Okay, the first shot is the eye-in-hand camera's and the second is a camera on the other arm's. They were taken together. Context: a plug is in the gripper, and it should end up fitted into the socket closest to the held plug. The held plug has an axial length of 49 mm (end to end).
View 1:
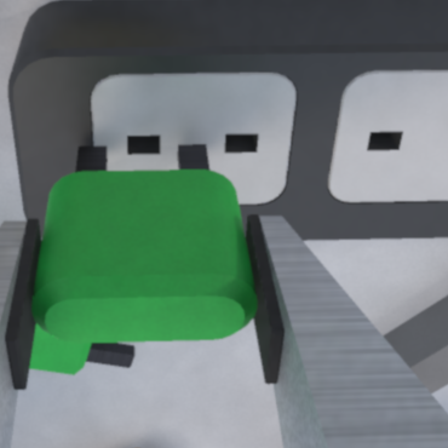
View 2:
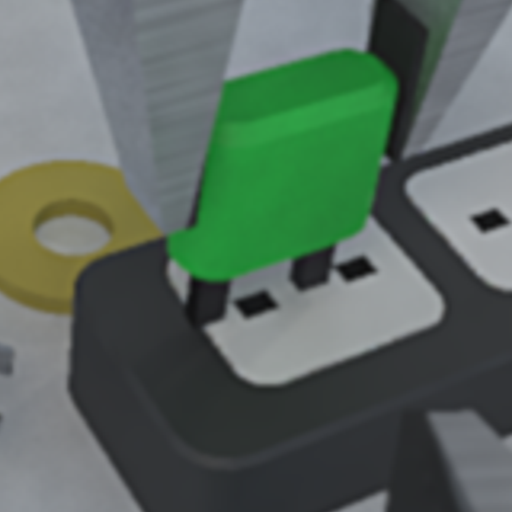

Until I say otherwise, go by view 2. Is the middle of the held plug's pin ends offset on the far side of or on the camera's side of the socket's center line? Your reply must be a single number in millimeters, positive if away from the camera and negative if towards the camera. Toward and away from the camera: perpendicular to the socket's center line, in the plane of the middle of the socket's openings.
-8
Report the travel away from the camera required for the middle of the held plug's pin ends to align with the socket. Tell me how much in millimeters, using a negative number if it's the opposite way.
8
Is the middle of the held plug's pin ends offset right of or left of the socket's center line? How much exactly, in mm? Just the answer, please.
8 mm left
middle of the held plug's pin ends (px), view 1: (142, 151)
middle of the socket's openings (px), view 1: (192, 144)
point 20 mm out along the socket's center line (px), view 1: (199, 199)
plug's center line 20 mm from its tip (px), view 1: (143, 208)
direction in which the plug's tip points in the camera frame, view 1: [-0.03, -0.55, 0.84]
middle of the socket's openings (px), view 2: (306, 286)
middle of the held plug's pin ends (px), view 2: (257, 300)
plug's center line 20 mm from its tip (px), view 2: (271, 219)
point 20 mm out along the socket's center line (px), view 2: (323, 206)
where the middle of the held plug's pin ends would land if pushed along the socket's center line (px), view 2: (255, 307)
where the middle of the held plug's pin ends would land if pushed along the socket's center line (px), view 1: (142, 147)
